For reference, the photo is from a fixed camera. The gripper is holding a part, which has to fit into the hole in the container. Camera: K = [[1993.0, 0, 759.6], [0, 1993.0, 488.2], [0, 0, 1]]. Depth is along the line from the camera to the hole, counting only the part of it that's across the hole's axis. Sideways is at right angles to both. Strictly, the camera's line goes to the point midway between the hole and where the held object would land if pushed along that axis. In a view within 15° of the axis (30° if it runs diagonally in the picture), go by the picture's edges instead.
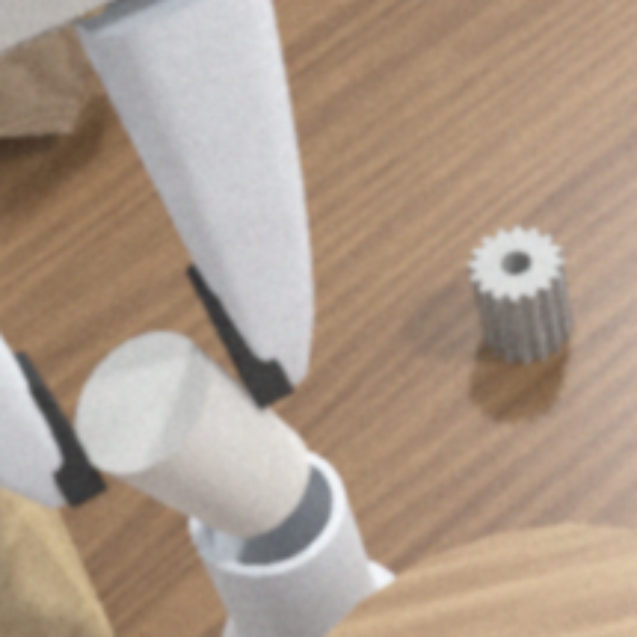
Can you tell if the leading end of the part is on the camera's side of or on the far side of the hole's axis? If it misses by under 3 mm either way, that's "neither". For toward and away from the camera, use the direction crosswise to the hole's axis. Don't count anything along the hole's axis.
neither

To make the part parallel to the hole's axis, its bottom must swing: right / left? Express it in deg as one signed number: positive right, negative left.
-21

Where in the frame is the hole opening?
(266, 508)

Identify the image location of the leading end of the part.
(255, 480)

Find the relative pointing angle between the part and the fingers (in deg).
18°

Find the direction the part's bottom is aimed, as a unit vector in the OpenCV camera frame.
[0.33, 0.38, 0.86]

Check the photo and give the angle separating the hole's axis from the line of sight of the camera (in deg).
36°

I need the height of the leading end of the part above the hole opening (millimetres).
9 mm

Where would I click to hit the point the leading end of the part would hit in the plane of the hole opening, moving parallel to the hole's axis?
(267, 508)

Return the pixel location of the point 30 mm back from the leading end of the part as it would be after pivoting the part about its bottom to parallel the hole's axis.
(212, 374)
